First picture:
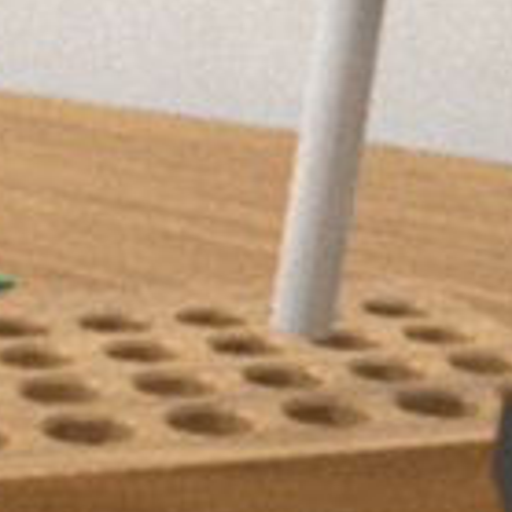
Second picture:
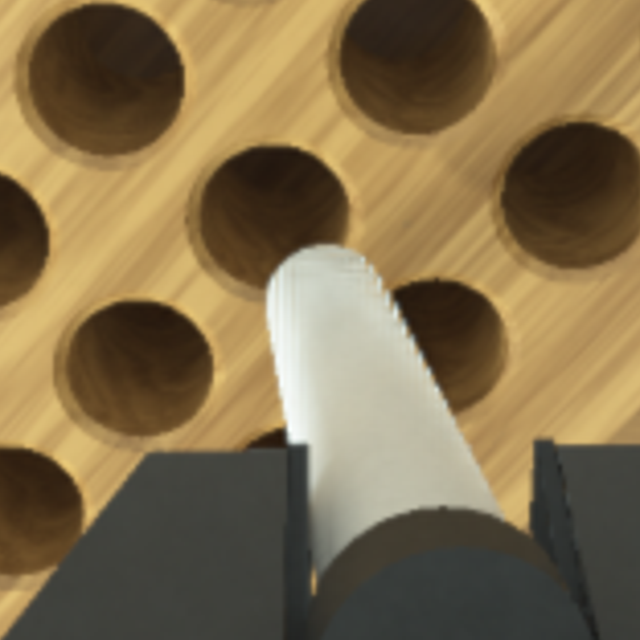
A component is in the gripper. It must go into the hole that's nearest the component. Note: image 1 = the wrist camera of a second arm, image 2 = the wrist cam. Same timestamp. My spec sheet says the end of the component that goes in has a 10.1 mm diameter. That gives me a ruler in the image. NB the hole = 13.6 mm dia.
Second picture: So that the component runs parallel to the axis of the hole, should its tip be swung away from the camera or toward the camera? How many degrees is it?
Toward, 7 degrees
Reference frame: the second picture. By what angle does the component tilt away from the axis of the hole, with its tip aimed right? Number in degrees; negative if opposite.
-4
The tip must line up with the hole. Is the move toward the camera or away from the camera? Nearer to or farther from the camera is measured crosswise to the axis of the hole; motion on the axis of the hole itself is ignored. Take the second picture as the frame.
Toward
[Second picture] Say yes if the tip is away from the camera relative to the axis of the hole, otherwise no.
Yes
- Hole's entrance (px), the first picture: (286, 375)
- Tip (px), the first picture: (300, 332)
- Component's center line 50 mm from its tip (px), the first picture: (350, 24)
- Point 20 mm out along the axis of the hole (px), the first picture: (292, 258)
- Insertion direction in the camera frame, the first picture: [-0.02, 0.96, 0.26]
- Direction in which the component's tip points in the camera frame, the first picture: [-0.14, 0.97, 0.21]
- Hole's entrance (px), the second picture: (274, 221)
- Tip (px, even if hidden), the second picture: (325, 301)
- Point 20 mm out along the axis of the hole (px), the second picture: (268, 291)
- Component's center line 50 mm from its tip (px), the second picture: (386, 478)
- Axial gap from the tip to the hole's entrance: 9.2 mm
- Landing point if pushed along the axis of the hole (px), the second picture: (325, 268)
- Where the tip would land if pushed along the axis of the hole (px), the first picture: (297, 387)
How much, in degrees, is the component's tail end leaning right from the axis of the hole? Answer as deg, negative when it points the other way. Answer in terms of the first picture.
6
